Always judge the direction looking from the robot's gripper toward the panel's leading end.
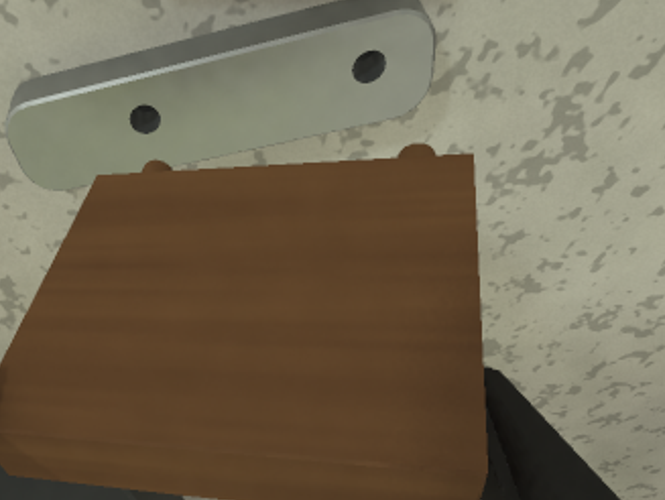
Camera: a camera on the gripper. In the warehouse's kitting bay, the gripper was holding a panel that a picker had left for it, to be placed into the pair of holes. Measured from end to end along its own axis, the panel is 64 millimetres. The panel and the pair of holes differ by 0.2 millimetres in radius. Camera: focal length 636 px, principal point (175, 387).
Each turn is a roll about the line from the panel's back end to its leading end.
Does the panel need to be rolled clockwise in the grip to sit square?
yes
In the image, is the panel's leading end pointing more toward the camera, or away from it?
away
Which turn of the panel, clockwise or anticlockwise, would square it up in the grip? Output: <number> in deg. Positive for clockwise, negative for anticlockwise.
14.2
